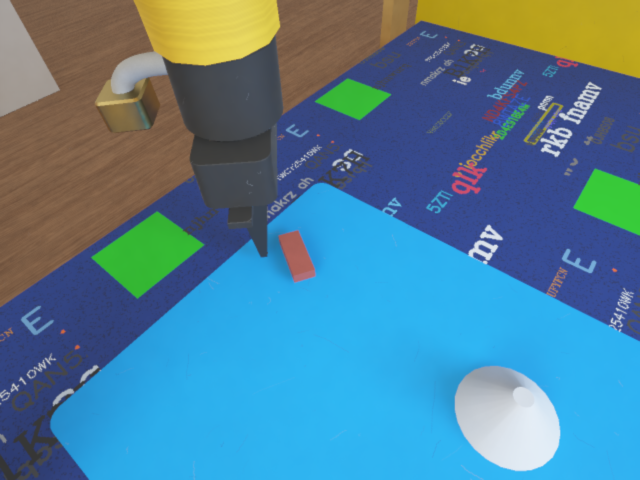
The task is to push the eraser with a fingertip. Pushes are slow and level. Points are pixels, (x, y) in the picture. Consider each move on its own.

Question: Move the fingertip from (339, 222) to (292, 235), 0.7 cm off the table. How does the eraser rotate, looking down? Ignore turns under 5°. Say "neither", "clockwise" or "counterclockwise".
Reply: counterclockwise

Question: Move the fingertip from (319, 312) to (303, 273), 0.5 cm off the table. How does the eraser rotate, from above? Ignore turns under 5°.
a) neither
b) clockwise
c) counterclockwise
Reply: a

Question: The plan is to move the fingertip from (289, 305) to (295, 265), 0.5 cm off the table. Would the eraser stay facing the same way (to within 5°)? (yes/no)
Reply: yes

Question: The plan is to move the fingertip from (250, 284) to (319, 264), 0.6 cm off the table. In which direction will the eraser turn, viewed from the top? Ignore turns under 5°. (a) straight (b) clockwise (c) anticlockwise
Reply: c

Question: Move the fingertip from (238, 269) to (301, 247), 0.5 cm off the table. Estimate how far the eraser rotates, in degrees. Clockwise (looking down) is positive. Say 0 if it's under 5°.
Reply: 39

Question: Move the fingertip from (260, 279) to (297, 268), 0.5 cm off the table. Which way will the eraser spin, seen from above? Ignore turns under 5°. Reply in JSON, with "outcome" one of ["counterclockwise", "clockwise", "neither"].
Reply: {"outcome": "counterclockwise"}
